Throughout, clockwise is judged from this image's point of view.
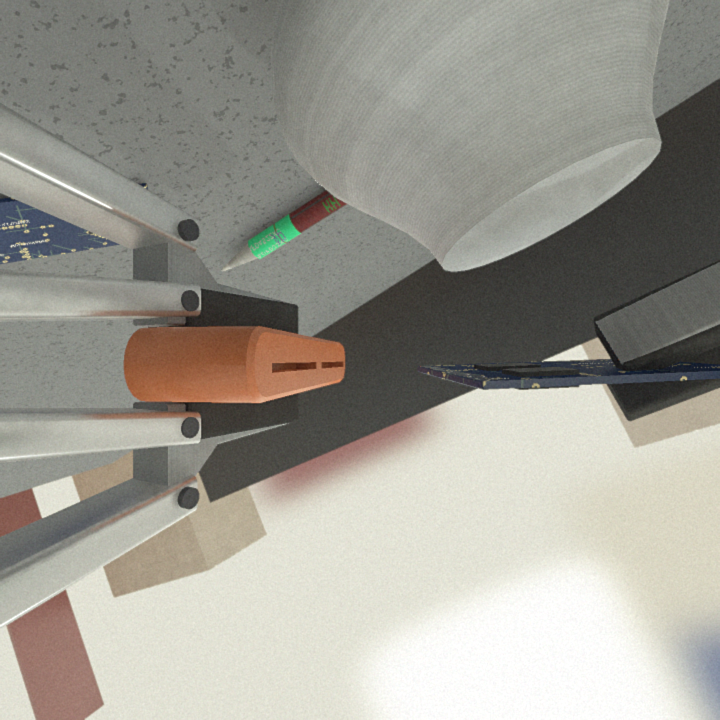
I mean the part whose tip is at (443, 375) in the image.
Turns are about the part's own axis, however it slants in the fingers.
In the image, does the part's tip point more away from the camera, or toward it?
toward
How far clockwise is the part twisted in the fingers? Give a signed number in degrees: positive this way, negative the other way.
32
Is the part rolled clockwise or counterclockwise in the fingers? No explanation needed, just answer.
clockwise
